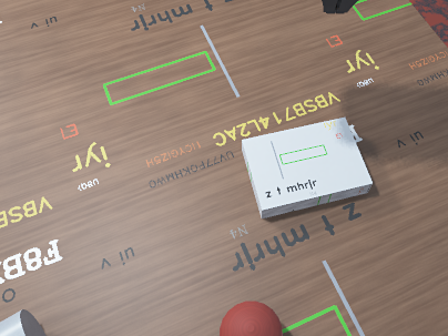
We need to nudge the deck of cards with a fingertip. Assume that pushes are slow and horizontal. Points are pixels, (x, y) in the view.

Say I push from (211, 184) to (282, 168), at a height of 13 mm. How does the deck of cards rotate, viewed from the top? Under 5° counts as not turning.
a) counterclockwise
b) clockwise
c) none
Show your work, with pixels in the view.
In the view, it goes mostly right.
The center of mass is at (304, 166).
The push's line passes through the center of mass.
Pushing right, through the center of mass, slides it with almost no turn.
Answer: c
